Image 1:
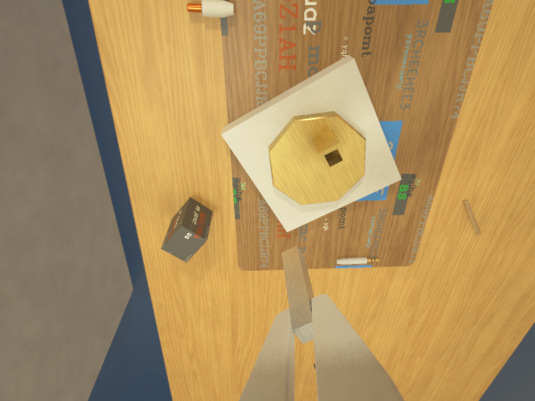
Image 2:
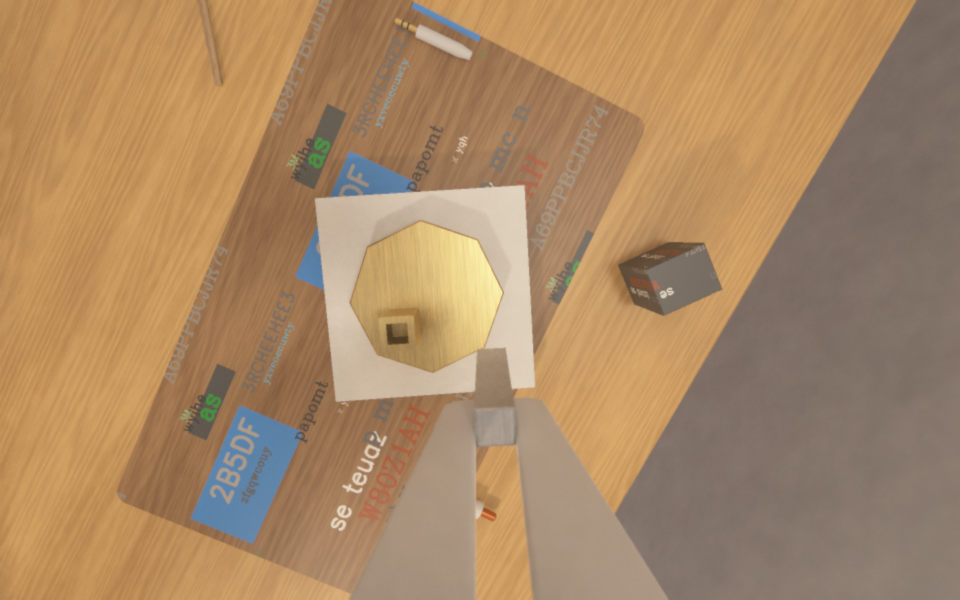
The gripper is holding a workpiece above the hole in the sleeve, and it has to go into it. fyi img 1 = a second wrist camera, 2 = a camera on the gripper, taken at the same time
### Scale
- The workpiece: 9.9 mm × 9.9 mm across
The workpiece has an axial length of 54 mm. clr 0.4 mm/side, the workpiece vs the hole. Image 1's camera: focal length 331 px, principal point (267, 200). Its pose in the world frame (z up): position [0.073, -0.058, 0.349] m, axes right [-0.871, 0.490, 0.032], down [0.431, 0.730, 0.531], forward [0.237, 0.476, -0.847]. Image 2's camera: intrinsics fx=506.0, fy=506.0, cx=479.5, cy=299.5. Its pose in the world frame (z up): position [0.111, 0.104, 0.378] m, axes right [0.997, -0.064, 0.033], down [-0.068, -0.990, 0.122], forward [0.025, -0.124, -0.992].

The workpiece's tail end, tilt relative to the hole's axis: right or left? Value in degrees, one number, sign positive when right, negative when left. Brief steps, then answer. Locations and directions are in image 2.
Tip at (492, 361)
50 mm back along its center line: (494, 420)
If it were straight, that would be at (503, 410)
The difference has a component of 8.7 px left
At about 4.0 px/mm, that's 8.7 / 4.0 = 2.2 mm
Its tail end leans asin(2.2 / 50) = 3° that way, so its tip points right
So: -3
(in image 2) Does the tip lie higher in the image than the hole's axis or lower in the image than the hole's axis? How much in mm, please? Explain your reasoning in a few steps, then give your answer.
Tip at (492, 361), hole at (397, 333)
Gap along the axis ≈ 78.6 mm
Pushed straight in, it lands at (483, 323)
Its miss has a component of 9.7 px toward the top of the picture
Scale that way ≈ 1.97 px/mm
Offset = 9.7 / 1.97 = 4.9 mm
So: Higher, 4.9 mm
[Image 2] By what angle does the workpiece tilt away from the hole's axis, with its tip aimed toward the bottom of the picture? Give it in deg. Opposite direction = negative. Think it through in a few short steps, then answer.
Tip at (492, 361)
50 mm back along its center line: (494, 420)
If it were straight, that would be at (503, 410)
The difference has a component of 10.0 px toward the bottom of the picture
At about 3.87 px/mm, that's 10.0 / 3.87 = 2.6 mm
Its tail end leans asin(2.6 / 50) = 3° that way, so its tip points toward the top of the picture
So: -3
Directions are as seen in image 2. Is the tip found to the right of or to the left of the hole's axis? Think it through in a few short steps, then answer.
Tip at (492, 361), hole at (397, 333)
Gap along the axis ≈ 78.6 mm
Pushed straight in, it lands at (483, 323)
Its miss has a component of 85.9 px right
Scale that way ≈ 2.0 px/mm
Offset = 85.9 / 2.0 = 43.0 mm
So: Right
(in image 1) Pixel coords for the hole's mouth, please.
(333, 158)
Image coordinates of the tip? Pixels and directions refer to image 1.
(293, 254)
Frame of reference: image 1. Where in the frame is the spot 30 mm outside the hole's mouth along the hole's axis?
(342, 177)
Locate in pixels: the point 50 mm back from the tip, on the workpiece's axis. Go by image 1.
(306, 325)
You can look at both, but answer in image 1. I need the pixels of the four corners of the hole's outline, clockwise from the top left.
(323, 155), (337, 148), (343, 160), (329, 167)
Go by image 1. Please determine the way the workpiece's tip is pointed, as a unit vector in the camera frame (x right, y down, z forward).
[-0.05, -0.47, 0.88]
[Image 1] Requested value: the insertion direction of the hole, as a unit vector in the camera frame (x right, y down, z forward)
[-0.03, -0.53, 0.85]
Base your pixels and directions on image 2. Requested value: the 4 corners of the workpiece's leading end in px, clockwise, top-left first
(478, 350), (504, 348), (505, 373), (480, 374)
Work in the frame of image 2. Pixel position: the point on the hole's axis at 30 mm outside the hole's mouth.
(388, 346)
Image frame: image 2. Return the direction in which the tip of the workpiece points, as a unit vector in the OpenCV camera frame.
[0.01, -0.17, 0.98]
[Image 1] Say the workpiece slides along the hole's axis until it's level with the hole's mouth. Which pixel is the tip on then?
(283, 186)
